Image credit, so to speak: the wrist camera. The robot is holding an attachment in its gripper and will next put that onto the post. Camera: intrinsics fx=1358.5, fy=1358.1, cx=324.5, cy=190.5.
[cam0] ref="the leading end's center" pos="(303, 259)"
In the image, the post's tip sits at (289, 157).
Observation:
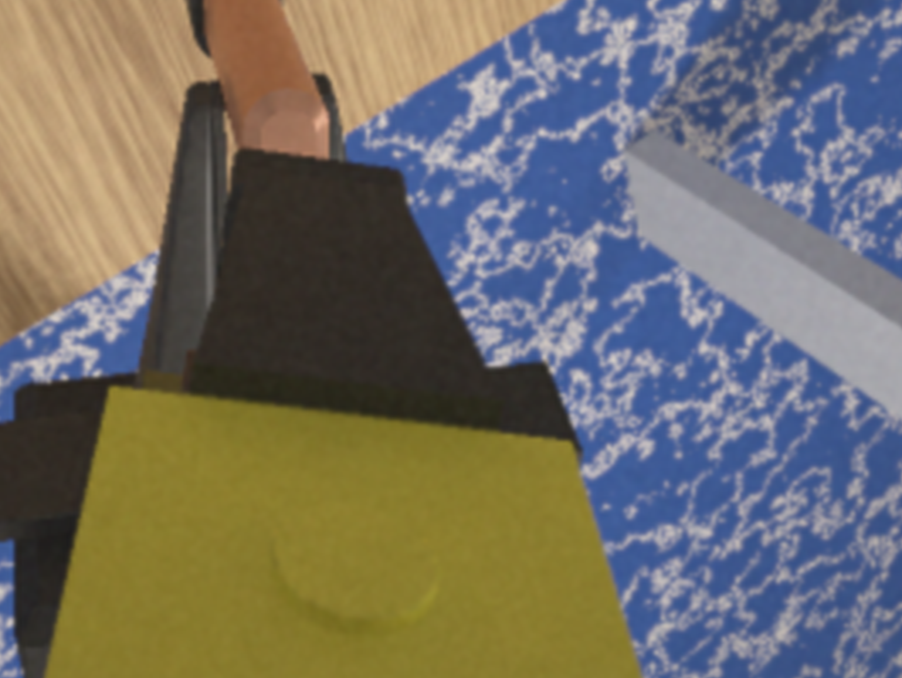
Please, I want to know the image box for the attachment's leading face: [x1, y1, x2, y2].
[206, 144, 406, 365]

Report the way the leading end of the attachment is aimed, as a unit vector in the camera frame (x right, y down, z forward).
[-0.02, -0.43, 0.90]

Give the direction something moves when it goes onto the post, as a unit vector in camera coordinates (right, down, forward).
[-0.18, -0.47, 0.86]

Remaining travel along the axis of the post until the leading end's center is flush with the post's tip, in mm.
30.8 mm

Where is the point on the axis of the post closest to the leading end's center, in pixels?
(333, 287)

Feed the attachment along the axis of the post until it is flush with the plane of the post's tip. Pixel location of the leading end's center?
(263, 132)

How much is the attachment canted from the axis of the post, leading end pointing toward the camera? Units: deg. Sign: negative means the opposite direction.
-6

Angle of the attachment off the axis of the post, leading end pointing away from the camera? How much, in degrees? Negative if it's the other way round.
6

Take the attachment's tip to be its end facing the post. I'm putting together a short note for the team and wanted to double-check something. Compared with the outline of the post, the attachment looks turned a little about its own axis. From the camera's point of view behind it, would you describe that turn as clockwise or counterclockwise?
Clockwise

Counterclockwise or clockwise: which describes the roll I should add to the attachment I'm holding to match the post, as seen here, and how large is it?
Counterclockwise, 9°.

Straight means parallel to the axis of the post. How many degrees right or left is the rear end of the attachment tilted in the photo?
8° left.

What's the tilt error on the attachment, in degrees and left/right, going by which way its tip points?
8° right

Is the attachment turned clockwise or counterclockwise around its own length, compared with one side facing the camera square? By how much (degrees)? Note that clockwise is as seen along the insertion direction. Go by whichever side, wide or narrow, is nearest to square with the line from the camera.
Clockwise, 9°

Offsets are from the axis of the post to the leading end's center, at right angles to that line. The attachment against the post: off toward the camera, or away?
toward the camera

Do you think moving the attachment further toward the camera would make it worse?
Yes
